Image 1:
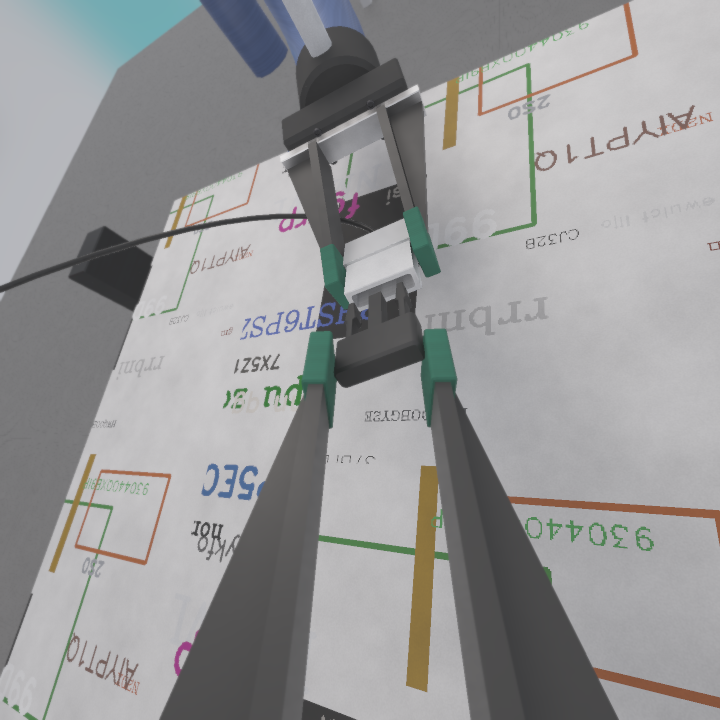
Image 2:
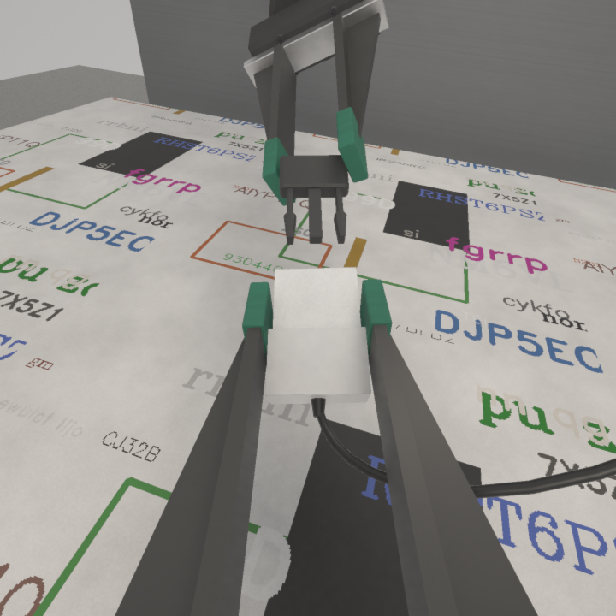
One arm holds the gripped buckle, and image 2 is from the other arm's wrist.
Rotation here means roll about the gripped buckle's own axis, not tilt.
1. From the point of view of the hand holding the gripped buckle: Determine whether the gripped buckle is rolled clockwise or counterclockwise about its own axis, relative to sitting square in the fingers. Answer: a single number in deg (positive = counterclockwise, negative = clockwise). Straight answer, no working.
24
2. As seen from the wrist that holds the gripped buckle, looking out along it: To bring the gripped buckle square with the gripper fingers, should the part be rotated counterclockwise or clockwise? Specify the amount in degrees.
Clockwise, 24°
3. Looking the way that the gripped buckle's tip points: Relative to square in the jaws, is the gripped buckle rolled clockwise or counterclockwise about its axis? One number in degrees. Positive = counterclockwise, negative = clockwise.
24
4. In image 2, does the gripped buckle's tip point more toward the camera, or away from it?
Toward
